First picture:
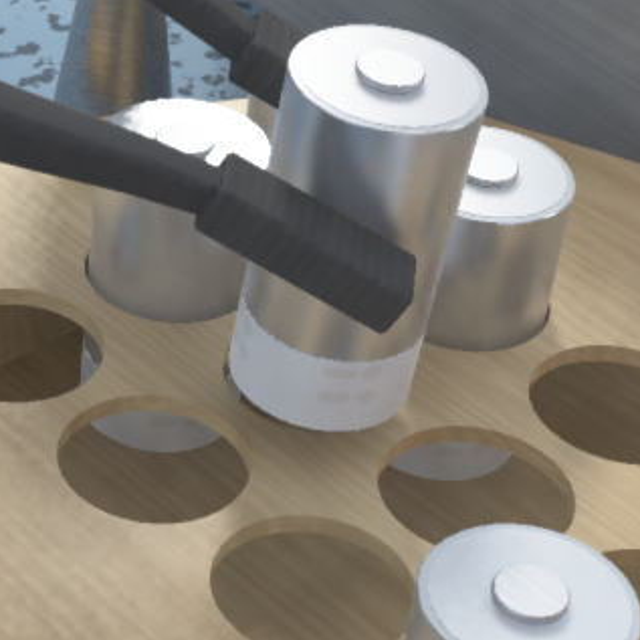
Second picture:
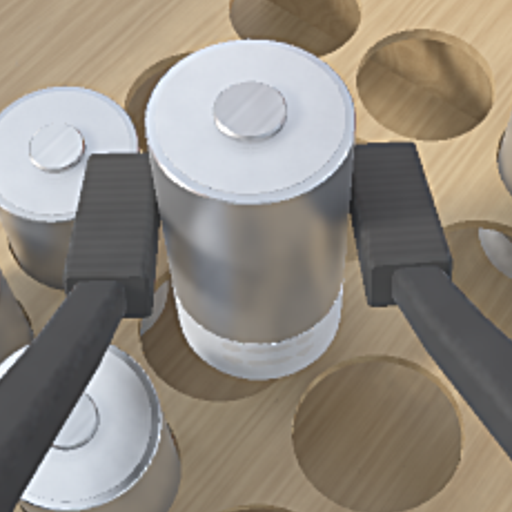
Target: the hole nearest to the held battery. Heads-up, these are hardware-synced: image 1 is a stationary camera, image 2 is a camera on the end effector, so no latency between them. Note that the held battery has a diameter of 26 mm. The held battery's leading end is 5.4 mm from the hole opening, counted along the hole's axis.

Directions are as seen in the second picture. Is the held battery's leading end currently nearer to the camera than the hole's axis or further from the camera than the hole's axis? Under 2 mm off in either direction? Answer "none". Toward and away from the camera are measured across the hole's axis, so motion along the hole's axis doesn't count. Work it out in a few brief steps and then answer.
The second picture: leading end at (259, 307), hole at (220, 325)
The first picture: leading end at (318, 373), hole at (315, 373)
Let g be the gap along the axis, d the offset away from the second picture's camera, and s the offset to the right in the second picture
s ≈ 6.7 mm
In the second picture it looks 2.0 mm out along the axis: 0.41 g + 0.91 d - 0.04 s = 2.0
In the first picture it looks 0.1 mm out along the axis: 0.78 g + 0.04 d - 0.62 s = 0.1
Solving: g = 5.5 mm, d = 0.0 mm
Answer: none
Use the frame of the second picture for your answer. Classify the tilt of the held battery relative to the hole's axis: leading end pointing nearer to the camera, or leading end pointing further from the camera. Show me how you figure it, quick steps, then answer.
If it were straight, the held battery would be seen about 25° from end-on
It's seen about 28° from end-on
Its top leans 28 - 25 = 3° further from the camera, so its leading end points nearer to the camera
Answer: Nearer
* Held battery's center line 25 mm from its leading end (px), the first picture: (351, 232)
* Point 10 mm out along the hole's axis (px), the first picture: (323, 319)
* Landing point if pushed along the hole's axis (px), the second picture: (260, 321)
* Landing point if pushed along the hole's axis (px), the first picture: (313, 402)
